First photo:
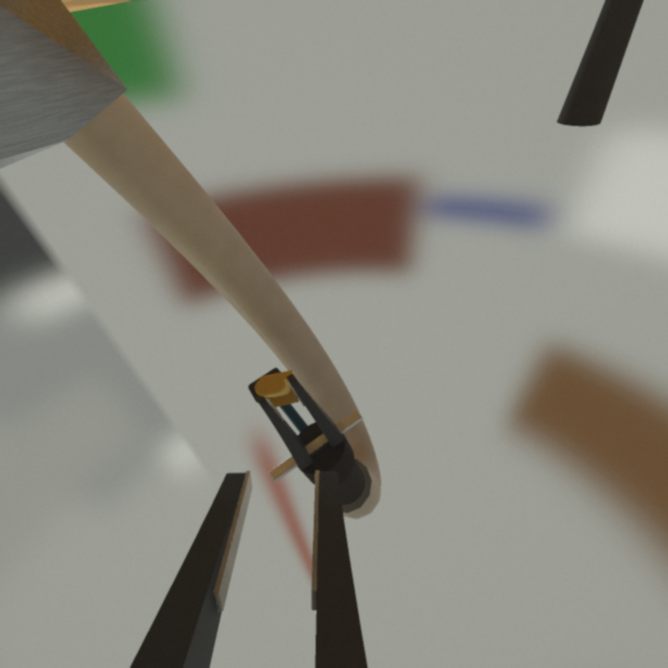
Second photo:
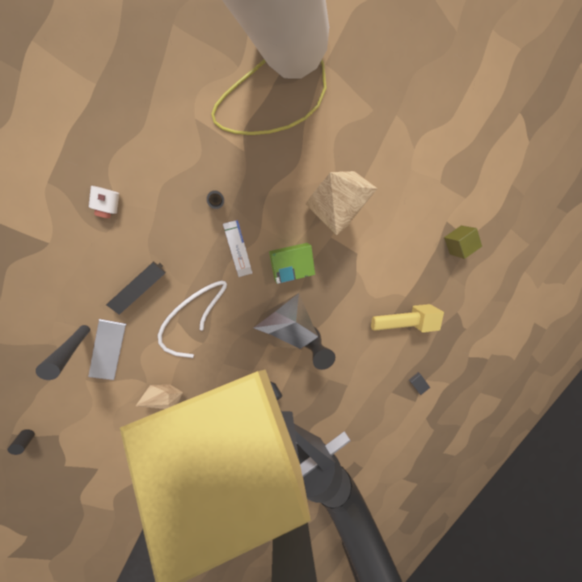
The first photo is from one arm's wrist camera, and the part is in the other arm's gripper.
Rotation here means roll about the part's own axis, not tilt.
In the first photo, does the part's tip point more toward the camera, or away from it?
Toward

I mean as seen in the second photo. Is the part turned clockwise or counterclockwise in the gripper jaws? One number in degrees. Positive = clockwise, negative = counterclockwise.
-21.7
